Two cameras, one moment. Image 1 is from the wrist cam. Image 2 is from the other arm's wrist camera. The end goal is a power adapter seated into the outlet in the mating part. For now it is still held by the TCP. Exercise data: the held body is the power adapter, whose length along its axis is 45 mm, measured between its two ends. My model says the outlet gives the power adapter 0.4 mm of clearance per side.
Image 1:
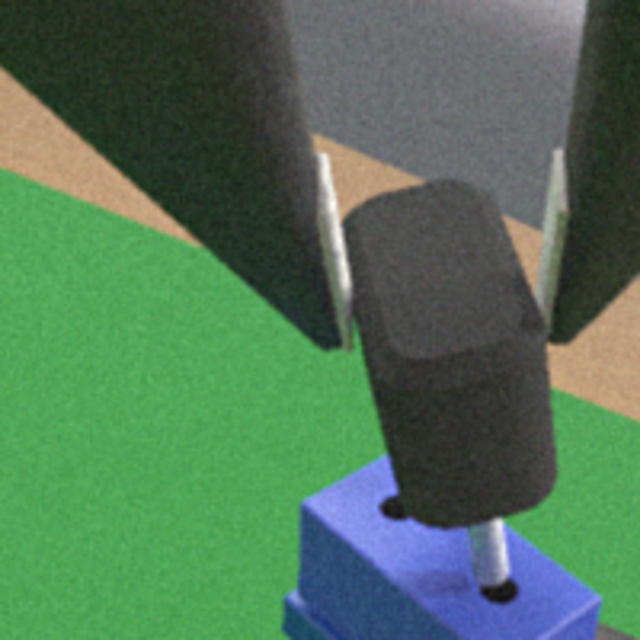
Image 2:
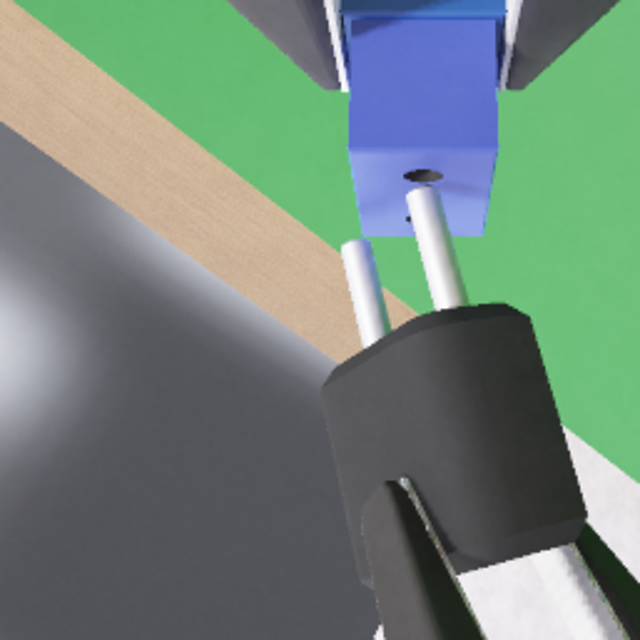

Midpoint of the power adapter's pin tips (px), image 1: (473, 514)
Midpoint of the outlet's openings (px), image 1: (446, 547)
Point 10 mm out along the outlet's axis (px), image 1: (452, 489)
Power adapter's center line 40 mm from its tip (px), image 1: (439, 297)
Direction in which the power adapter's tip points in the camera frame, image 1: [0.11, 0.71, 0.69]
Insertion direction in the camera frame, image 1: [-0.07, 0.82, 0.56]
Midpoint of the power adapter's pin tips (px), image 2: (386, 217)
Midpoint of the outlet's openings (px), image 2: (423, 198)
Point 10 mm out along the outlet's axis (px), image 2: (423, 271)
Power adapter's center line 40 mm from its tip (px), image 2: (463, 524)
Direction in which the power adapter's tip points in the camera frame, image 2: [-0.25, -0.88, 0.40]
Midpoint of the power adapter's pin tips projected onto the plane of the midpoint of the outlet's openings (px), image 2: (387, 199)
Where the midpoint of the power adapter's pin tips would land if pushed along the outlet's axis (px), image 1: (471, 528)
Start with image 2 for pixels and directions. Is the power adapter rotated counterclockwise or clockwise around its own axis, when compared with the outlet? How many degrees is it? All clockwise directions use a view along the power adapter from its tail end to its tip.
Clockwise, 31°
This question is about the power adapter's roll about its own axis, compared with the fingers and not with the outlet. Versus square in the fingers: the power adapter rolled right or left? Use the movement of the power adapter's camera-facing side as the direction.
Left
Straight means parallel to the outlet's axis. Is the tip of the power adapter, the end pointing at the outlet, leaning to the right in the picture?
No
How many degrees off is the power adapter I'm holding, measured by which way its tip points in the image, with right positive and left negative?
-14°
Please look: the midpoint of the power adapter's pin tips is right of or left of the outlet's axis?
Left
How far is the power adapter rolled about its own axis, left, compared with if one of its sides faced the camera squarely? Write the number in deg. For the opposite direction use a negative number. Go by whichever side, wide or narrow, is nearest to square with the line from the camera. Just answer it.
-33
